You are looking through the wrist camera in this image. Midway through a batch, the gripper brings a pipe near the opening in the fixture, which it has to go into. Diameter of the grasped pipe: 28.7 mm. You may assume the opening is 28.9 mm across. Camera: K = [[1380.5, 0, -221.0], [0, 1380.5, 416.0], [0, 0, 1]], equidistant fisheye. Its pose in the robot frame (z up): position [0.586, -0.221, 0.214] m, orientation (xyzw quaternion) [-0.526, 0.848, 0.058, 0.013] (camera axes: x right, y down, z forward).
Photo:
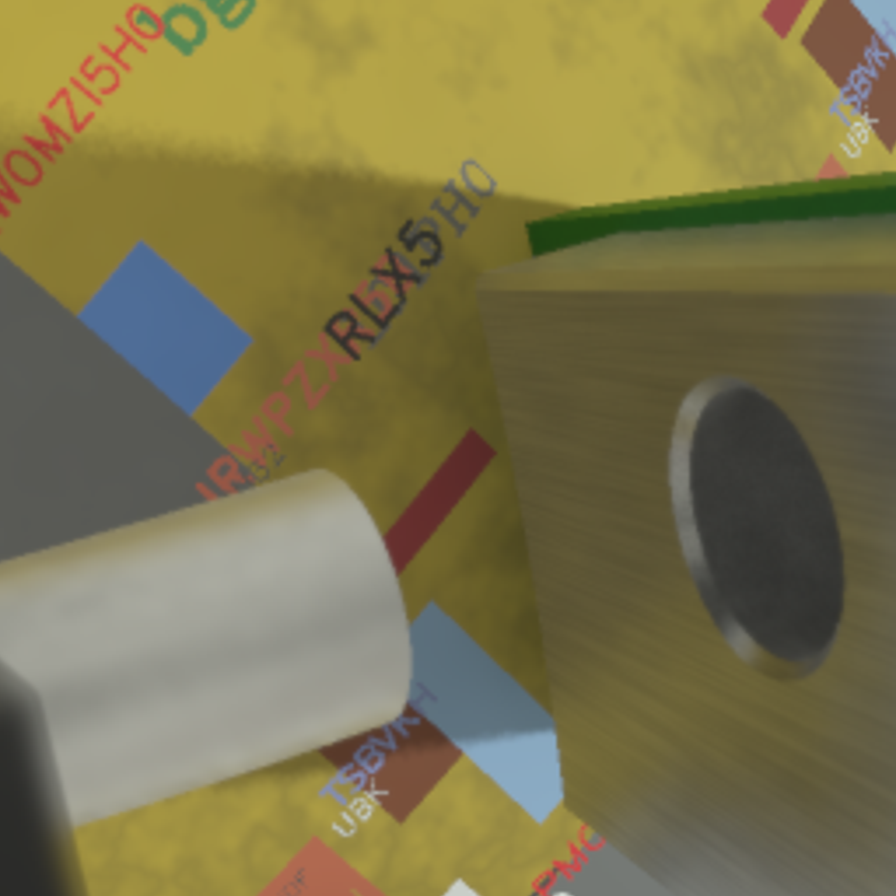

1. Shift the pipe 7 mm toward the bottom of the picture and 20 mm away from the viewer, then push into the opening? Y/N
No. That move goes the wrong way. Swing the pipe's rear end 6° away from the viewer, pivoting on its tip. Shift the pipe 7 mm toward the bottom of the picture and 20 mm toward the viewer. Then guide it straight in.
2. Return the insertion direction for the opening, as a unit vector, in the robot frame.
[-0.18, -0.98, 0.00]
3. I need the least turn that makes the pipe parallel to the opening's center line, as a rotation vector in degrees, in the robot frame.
[-6, 1, 1]
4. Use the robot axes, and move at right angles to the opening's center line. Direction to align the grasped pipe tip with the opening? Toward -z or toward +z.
+z
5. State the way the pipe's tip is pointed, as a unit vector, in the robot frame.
[-0.20, -0.97, -0.11]
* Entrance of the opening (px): [751, 530]
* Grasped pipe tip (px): [349, 596]
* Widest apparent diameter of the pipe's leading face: 263 px
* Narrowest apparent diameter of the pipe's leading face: 92 px
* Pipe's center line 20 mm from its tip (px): [180, 651]
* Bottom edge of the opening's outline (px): [789, 666]
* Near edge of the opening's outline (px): [823, 506]
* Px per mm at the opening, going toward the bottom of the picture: 9.8
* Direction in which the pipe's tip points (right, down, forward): [0.97, -0.26, 0.00]
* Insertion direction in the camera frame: [0.96, -0.27, -0.10]
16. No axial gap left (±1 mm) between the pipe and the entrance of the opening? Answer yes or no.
No
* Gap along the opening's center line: 39 mm
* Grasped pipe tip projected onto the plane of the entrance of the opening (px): [651, 495]
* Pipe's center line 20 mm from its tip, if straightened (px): [176, 649]
